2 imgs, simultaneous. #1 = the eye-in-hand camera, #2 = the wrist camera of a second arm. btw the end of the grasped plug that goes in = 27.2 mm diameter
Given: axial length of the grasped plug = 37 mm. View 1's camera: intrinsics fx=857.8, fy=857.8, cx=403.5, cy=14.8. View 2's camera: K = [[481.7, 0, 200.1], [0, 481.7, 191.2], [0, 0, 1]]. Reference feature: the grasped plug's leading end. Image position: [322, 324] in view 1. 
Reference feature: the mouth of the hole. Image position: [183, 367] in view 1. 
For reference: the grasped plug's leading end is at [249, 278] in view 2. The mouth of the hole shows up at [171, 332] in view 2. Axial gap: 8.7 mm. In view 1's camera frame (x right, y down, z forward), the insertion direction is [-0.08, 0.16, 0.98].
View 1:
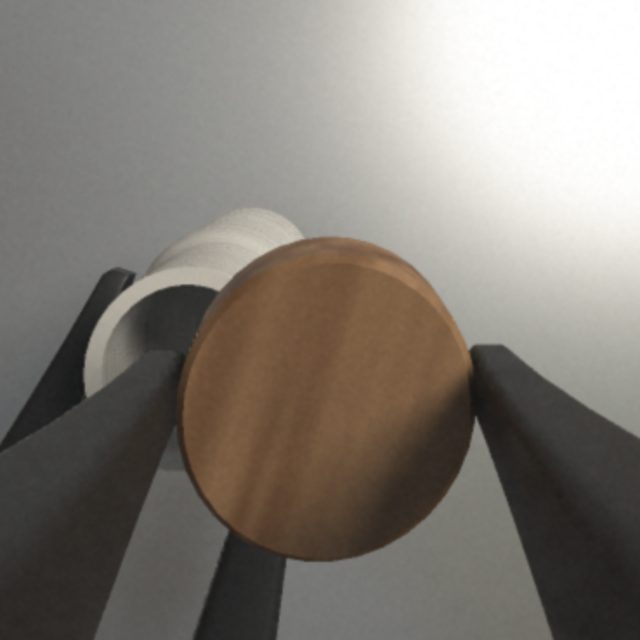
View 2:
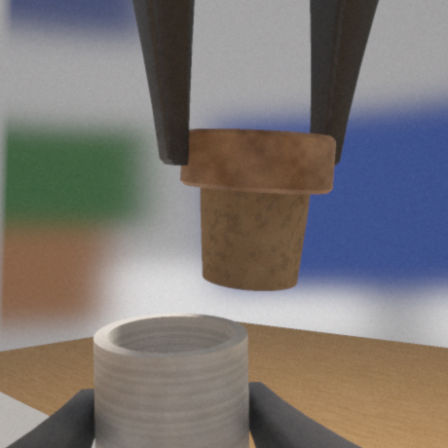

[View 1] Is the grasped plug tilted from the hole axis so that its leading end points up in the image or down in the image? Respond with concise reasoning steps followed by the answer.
Leading end at [322, 324]
30 mm back along its center line: [327, 389]
If it were straight, that would be at [319, 367]
The difference has a component of 21.8 px down in the image
At about 7.9 px/mm, that's 21.8 / 7.9 = 2.8 mm
Its tail end leans asin(2.8 / 30) = 5° that way, so its leading end points up in the image
=> up
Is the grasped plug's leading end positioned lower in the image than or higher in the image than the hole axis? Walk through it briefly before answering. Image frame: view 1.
Leading end at [322, 324], hole at [183, 367]
Gap along the axis ≈ 8.7 mm
Pushed straight in, it lands at [322, 314]
Its miss has a component of 50.5 px up in the image
Scale that way ≈ 5.95 px/mm
Offset = 50.5 / 5.95 = 8.5 mm
=> higher
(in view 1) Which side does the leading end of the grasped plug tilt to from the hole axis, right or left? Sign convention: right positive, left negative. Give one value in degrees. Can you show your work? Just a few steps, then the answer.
Leading end at [322, 324]
30 mm back along its center line: [327, 389]
If it were straight, that would be at [319, 367]
The difference has a component of 8.5 px right
At about 7.52 px/mm, that's 8.5 / 7.52 = 1.1 mm
Its tail end leans asin(1.1 / 30) = 2° that way, so its leading end points left
=> -2
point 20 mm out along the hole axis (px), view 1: [161, 399]
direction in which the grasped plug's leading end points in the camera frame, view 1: [-0.12, 0.07, 0.99]
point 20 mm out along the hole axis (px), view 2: [169, 241]
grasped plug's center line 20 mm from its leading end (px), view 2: [254, 200]
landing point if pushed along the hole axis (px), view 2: [249, 312]
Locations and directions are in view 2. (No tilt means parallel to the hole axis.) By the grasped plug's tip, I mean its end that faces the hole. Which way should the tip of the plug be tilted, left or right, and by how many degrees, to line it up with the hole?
Right, 4 degrees
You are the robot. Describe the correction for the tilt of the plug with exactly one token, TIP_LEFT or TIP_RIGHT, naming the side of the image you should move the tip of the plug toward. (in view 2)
TIP_RIGHT
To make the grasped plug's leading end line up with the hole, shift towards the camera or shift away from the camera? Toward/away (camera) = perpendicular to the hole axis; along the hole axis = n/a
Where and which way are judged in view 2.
towards
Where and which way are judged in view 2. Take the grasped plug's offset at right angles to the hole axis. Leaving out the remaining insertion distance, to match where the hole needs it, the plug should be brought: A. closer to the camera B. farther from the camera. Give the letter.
A
